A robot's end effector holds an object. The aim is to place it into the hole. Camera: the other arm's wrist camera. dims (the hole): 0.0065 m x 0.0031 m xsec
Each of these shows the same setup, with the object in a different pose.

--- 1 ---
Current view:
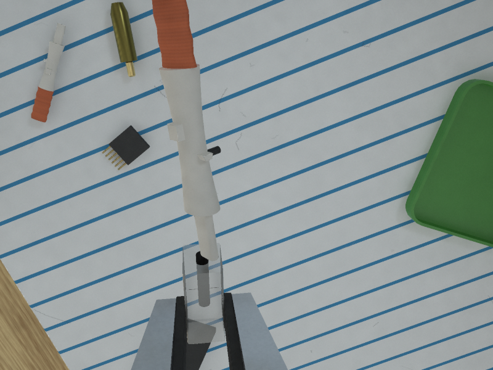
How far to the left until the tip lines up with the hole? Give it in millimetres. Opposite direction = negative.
+2.0
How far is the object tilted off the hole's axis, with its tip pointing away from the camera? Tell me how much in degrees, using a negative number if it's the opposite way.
-3.3
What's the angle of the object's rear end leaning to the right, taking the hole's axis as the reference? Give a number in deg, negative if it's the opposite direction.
-5.9

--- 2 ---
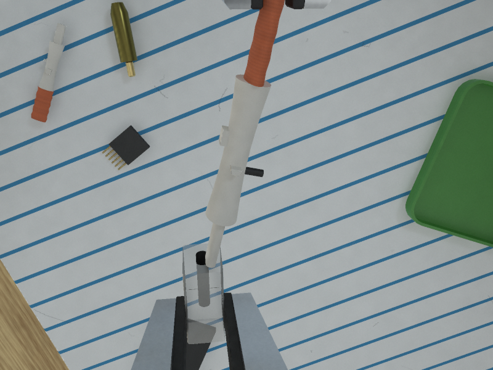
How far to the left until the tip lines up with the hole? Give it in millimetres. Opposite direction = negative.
+2.0
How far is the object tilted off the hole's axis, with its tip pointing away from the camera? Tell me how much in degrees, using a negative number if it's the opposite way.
-0.4
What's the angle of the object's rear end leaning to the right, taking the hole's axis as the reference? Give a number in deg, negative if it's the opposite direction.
+13.4

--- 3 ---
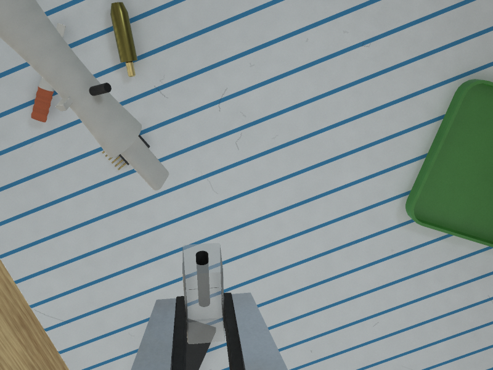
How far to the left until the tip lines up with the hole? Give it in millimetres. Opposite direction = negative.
-8.7
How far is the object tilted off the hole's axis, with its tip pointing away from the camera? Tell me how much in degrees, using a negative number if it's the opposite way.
+12.8
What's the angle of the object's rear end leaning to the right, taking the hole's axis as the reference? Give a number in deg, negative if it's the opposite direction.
-30.0
